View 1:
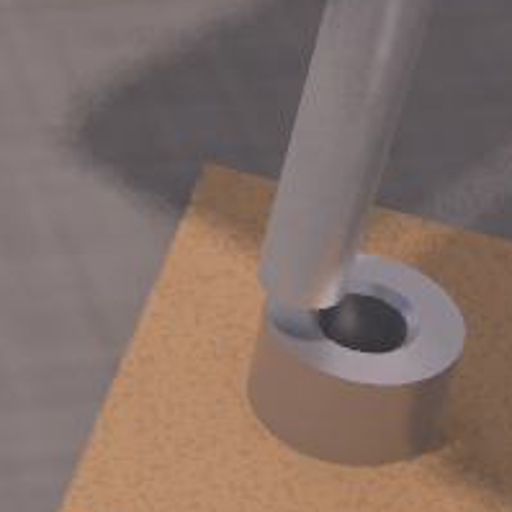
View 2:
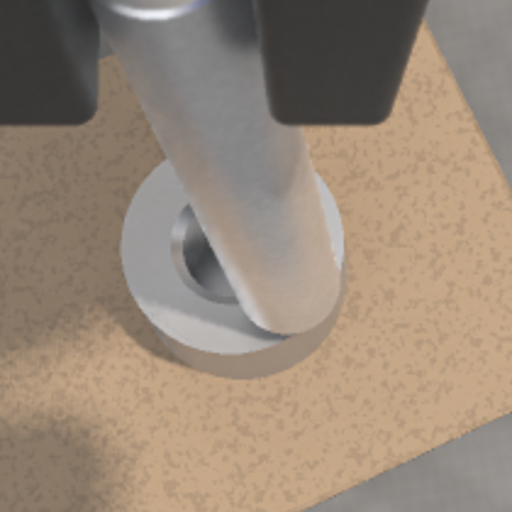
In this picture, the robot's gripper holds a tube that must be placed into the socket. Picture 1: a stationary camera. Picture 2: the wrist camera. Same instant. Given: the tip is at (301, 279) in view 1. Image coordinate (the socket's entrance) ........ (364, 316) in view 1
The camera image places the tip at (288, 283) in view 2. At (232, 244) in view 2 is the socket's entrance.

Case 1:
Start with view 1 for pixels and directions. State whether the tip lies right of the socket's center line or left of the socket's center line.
Left
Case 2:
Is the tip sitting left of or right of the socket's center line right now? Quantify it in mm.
8.8 mm left
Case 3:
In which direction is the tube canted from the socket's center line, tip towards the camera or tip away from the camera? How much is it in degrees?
2 degrees towards
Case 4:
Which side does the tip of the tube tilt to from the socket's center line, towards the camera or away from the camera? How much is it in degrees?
2 degrees towards
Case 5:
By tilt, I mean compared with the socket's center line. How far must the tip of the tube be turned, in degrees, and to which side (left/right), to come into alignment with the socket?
2 degrees, right
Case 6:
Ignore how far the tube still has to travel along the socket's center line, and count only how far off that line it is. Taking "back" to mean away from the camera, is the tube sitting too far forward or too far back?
too far forward
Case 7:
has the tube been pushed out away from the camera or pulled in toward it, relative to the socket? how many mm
pulled in toward the camera, 3.2 mm
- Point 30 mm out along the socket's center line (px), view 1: (413, 128)
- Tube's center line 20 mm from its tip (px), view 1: (337, 152)
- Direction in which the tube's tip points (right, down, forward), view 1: [-0.11, 0.75, 0.65]
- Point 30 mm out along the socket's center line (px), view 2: (201, 154)
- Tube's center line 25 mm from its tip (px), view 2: (261, 209)
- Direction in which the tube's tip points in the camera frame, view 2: [0.06, 0.17, 0.98]
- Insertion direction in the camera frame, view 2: [0.02, 0.16, 0.99]
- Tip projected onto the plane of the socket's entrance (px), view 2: (291, 297)
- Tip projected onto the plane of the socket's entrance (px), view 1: (292, 315)
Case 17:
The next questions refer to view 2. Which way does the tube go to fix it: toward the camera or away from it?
Away from the camera, 8.0 mm.
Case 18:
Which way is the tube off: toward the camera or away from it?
Toward the camera, 8.0 mm.
